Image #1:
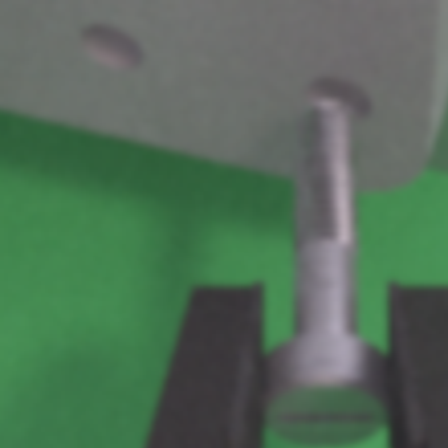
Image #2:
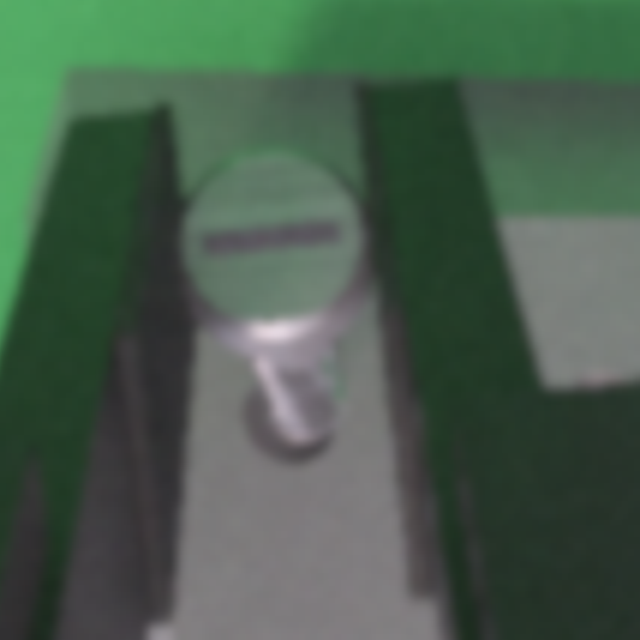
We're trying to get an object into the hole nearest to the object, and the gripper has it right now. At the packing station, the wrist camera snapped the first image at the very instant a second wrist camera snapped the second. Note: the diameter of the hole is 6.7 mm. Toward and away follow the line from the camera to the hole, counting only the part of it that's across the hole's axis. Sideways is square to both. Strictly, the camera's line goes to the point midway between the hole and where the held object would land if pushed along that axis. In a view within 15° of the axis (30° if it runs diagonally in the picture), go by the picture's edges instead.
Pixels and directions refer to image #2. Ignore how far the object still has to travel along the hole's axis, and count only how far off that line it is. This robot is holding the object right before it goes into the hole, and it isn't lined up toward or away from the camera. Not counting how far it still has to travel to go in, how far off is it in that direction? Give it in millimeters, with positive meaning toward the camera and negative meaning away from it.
-1 mm
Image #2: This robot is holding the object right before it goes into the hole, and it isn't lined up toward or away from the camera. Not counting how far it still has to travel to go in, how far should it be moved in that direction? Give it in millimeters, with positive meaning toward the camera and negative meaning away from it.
+1 mm
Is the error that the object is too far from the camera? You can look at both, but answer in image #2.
Yes
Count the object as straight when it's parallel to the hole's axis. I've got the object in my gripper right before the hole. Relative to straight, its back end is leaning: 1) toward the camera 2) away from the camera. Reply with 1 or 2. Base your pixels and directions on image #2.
1
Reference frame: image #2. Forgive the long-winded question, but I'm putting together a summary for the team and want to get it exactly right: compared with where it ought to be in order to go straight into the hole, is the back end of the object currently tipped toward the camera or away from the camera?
Toward
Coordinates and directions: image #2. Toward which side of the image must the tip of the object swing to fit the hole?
Left
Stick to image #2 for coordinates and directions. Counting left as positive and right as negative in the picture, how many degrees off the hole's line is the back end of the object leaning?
11°
